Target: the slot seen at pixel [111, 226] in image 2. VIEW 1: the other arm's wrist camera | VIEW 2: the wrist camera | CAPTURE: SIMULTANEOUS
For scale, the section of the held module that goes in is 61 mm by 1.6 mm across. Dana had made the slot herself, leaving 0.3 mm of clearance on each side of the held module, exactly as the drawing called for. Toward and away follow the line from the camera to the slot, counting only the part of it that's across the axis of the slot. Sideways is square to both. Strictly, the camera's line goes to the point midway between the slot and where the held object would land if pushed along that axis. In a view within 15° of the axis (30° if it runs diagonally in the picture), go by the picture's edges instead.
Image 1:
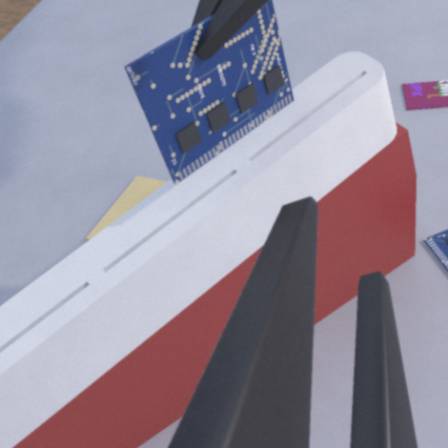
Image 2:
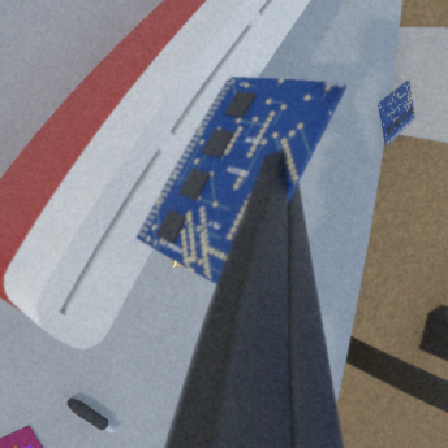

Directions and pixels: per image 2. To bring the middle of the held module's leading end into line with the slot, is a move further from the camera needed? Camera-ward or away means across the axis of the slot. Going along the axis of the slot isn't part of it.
No
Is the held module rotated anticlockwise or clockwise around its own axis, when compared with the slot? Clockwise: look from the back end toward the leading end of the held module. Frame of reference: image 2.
Anticlockwise
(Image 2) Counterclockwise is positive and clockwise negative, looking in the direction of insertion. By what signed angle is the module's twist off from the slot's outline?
+9°
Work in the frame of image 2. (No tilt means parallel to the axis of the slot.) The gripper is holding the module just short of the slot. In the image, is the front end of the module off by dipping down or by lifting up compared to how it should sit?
up
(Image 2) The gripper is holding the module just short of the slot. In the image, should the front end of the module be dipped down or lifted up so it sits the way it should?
down
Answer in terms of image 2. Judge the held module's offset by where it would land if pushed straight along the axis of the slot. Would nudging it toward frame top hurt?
Yes
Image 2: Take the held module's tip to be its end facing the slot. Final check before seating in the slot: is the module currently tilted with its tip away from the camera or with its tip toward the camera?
It is tilted with its tip 2° away from the camera.
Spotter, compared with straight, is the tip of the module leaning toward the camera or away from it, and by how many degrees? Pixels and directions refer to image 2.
Away from the camera, 2°
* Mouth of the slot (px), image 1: (309, 114)
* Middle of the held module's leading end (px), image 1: (237, 139)
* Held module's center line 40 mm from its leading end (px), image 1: (207, 42)
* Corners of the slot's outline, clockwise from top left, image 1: (248, 157), (363, 71), (366, 73), (252, 160)
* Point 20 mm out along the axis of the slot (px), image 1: (295, 75)
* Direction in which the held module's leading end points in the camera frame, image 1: [0.10, 0.65, 0.75]
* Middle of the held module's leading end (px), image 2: (184, 154)
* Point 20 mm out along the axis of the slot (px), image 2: (148, 235)
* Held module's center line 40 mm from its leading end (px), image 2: (275, 178)
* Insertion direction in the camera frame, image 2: [-0.81, -0.04, 0.58]
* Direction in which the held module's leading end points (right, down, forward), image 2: [-0.77, -0.20, 0.61]
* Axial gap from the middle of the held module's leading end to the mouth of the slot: 9 mm
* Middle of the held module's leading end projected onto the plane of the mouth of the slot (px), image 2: (166, 154)
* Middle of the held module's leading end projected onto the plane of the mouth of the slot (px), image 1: (245, 156)
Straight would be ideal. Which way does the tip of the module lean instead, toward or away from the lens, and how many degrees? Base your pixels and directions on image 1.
Toward the lens, 6°
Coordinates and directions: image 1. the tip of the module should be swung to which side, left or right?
right
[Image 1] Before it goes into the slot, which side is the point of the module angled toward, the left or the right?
It's angled toward the left.
